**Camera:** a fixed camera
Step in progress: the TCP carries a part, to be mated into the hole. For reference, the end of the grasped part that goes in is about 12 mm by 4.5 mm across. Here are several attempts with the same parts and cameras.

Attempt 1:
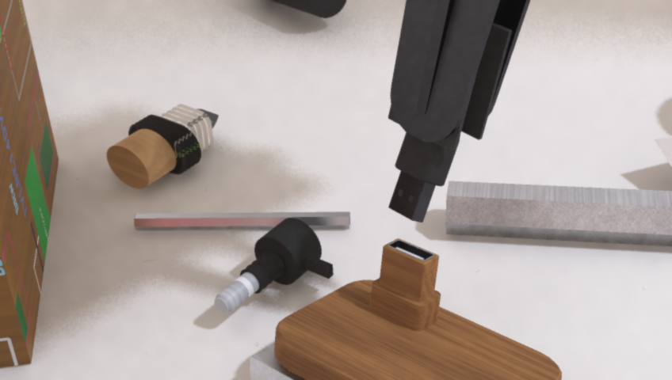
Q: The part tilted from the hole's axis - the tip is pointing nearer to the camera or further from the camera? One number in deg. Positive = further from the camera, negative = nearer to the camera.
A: -16
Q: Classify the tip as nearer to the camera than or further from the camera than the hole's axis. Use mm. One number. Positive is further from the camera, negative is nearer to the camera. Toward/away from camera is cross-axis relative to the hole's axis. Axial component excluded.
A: +4
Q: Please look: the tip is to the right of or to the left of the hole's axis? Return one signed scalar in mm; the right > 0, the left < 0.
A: -3
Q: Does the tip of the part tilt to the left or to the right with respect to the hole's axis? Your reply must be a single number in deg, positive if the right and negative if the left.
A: -12
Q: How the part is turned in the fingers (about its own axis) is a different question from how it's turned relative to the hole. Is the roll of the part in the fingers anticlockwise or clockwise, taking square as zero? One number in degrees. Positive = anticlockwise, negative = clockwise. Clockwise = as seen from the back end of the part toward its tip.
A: -20
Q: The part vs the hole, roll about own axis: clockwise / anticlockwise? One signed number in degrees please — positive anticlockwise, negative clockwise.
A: -19
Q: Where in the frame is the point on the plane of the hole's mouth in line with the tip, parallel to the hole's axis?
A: (401, 242)

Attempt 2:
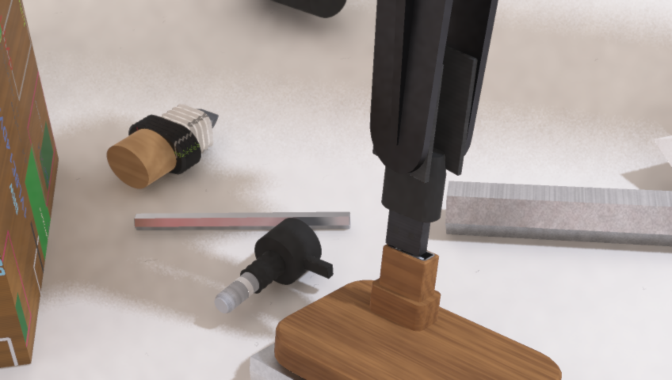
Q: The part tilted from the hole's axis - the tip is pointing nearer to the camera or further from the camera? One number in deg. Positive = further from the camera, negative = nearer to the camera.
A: 0
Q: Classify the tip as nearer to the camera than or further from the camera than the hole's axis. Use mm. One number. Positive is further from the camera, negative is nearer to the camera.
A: +1
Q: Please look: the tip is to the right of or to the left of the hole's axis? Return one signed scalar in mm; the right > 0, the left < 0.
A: -2
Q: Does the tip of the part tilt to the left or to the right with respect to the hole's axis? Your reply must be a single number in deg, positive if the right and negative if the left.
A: 0
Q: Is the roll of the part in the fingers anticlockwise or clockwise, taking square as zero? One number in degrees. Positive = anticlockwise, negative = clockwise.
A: +16
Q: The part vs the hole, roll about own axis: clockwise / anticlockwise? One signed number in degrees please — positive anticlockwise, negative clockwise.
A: +1
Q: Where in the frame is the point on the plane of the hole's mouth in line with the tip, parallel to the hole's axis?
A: (405, 248)

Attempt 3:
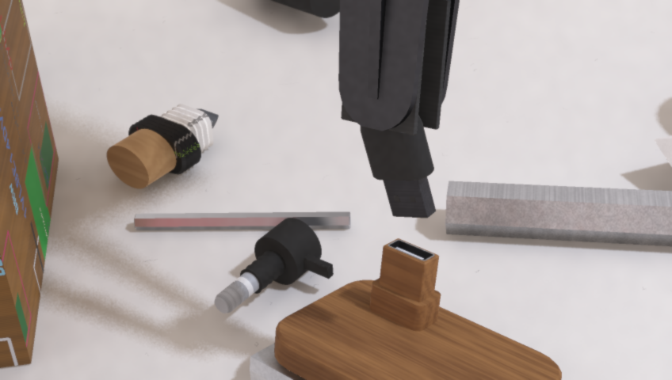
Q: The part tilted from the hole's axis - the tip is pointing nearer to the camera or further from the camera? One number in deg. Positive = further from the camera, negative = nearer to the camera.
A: -1
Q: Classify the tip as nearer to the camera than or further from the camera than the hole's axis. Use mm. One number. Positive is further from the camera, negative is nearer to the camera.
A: -15
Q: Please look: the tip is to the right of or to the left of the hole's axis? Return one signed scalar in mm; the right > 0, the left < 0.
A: 0
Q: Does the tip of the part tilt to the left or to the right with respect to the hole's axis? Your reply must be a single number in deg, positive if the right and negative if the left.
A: +20
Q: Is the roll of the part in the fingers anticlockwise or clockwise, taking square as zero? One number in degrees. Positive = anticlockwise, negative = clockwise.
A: -3
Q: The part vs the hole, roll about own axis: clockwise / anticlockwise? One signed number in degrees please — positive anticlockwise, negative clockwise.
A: +1
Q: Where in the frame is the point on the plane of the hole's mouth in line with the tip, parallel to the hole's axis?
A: (407, 273)

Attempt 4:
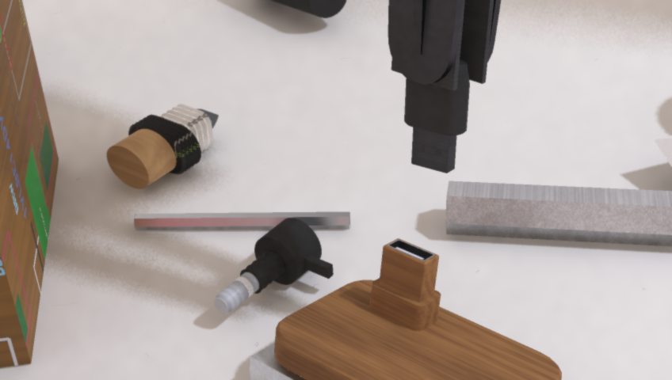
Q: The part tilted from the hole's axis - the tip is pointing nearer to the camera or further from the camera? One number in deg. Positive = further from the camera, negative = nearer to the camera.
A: 0
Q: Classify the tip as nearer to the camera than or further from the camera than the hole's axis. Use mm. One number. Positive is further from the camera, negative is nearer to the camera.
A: +2
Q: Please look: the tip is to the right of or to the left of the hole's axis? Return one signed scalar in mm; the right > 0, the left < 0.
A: +3
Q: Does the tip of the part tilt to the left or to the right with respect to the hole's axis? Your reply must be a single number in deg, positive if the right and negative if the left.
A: +4
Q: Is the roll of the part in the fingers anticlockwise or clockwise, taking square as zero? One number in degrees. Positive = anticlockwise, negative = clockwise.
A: +13
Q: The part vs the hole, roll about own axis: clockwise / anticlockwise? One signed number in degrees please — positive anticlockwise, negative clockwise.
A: +3
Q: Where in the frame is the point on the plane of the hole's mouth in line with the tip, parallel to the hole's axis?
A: (422, 248)

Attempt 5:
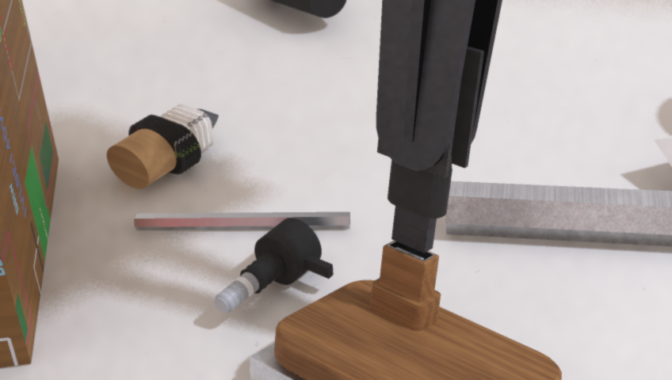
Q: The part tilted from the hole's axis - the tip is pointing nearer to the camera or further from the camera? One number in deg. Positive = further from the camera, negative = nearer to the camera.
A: 0
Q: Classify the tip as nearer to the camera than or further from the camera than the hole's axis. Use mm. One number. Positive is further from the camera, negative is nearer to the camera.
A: 0
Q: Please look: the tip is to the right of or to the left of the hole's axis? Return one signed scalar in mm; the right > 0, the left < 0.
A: 0
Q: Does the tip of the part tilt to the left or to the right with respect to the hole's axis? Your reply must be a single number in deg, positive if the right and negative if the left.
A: 0
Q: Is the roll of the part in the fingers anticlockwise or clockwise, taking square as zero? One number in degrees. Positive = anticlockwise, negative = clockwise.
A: 0
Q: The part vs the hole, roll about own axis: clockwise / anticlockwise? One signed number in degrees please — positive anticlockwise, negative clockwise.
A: 0
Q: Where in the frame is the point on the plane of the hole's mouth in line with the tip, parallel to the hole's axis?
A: (411, 250)

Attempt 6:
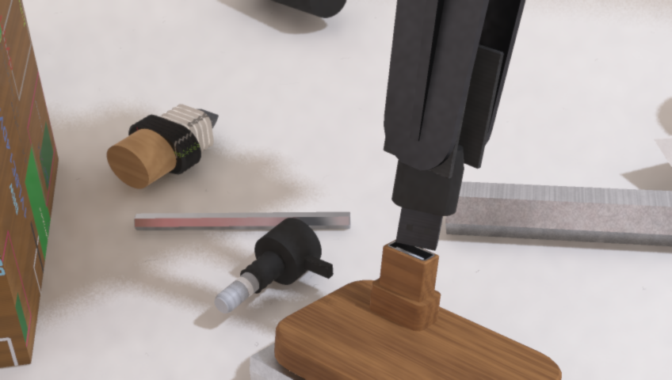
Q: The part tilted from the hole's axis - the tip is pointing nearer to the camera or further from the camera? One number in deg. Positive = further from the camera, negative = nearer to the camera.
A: -2
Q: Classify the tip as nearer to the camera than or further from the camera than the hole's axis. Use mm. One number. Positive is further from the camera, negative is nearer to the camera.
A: +1
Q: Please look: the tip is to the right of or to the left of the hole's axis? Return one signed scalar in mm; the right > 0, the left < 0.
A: +1
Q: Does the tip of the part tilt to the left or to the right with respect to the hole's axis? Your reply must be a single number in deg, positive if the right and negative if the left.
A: -3
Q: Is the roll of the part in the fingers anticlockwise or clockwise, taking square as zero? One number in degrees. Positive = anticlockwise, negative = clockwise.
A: +29
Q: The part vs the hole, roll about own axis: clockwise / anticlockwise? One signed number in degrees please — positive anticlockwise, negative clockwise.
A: +26
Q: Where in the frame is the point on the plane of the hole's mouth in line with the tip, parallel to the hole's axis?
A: (415, 249)

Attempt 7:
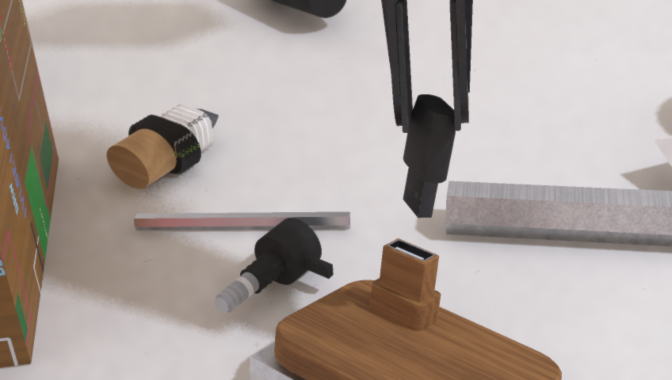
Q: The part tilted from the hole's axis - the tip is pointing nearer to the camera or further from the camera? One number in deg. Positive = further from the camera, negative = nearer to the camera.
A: 0
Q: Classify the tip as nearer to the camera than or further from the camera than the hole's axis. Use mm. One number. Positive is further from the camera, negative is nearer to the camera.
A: -3
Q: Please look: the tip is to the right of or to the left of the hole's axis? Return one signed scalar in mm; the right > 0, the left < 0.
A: 0
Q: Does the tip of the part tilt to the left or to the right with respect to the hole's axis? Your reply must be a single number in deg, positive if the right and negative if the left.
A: -3
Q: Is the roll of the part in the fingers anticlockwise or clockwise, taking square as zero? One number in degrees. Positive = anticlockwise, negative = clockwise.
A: +24
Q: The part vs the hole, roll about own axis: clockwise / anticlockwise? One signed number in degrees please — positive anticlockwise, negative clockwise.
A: -34
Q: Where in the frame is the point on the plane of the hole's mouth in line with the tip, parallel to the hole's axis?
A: (411, 255)

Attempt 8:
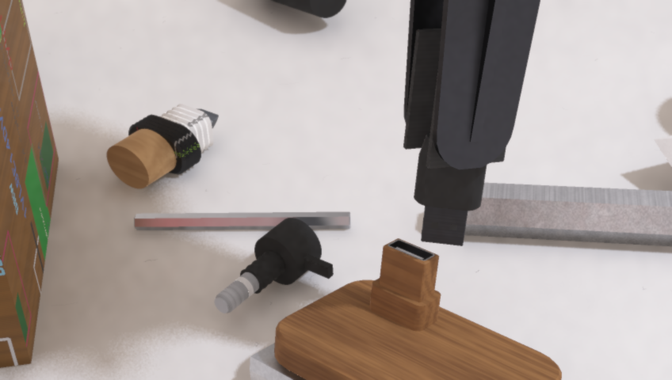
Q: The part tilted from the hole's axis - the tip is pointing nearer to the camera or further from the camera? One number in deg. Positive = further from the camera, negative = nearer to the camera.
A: 0
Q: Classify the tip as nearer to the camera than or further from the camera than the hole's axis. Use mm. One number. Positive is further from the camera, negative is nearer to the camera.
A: -4
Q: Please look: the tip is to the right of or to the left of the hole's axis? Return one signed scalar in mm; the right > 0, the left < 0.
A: +8
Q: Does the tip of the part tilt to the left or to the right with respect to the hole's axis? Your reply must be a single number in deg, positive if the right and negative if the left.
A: 0
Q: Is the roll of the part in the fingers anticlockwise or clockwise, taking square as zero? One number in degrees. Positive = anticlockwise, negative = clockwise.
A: -28
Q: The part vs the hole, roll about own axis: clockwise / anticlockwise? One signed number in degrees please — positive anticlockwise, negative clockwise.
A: +34
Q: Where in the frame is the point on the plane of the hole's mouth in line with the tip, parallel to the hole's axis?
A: (439, 260)
